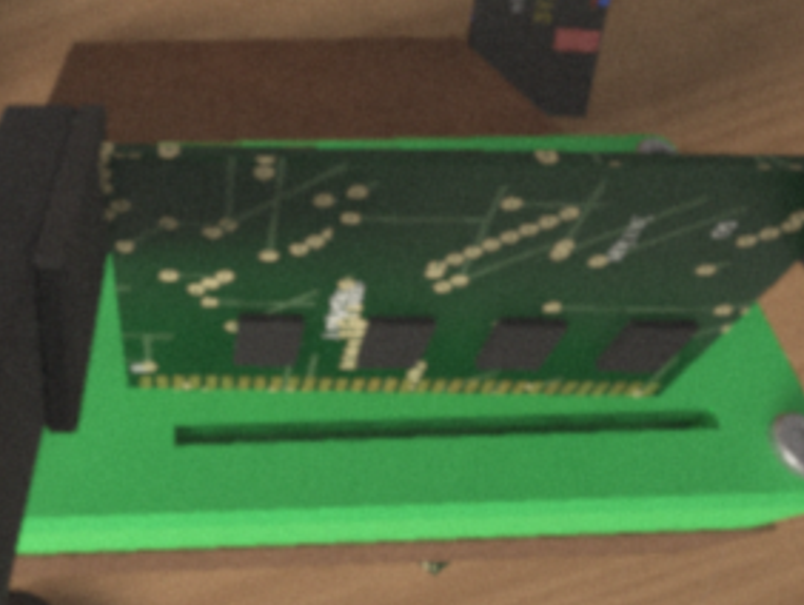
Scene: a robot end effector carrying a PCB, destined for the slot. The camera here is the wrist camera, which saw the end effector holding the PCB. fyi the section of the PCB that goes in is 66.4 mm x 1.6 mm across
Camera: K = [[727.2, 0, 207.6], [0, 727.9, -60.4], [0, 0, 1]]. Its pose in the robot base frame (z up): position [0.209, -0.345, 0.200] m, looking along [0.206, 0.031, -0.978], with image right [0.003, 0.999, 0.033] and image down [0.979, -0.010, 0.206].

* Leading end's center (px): [392, 385]
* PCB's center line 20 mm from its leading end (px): [424, 312]
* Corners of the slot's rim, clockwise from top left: [179, 424], [706, 408], [715, 429], [179, 446]
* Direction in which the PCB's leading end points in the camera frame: [-0.02, 0.78, 0.62]
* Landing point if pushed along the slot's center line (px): [391, 386]
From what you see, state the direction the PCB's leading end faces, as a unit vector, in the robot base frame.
[0.89, -0.01, -0.45]
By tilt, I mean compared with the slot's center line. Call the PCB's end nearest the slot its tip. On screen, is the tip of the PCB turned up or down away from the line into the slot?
down
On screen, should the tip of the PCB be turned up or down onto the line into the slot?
up
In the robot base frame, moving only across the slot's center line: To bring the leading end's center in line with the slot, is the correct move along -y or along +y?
+y
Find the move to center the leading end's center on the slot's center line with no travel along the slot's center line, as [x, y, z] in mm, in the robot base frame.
[2.5, 6.0, 3.8]
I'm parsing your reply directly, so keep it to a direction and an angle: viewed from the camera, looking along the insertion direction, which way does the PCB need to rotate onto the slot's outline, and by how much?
counterclockwise 2°
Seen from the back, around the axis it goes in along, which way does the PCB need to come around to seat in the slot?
Counterclockwise
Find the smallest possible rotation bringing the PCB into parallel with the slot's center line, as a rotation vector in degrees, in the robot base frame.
[0, 7, 0]
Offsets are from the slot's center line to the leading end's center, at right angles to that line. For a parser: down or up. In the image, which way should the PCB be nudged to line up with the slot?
down
